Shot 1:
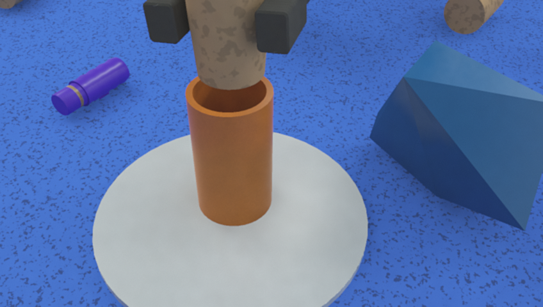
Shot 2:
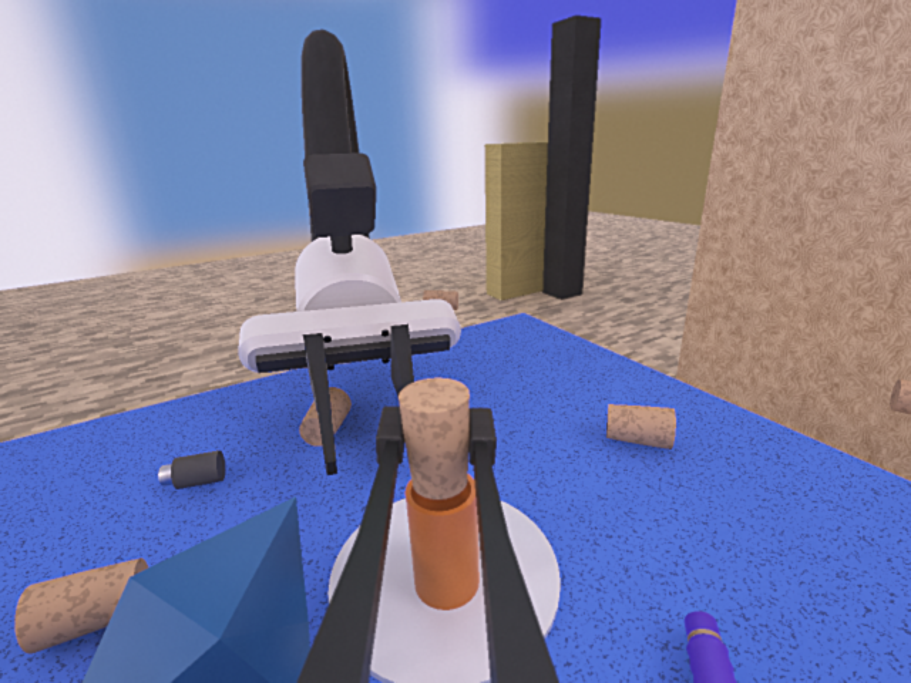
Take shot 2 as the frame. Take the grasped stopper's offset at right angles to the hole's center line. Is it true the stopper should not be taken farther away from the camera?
No
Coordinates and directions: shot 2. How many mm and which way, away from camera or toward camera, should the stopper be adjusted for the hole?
1.8 mm away from the camera.
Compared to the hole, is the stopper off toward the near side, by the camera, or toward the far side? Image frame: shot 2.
Toward the near side, 1.8 mm.
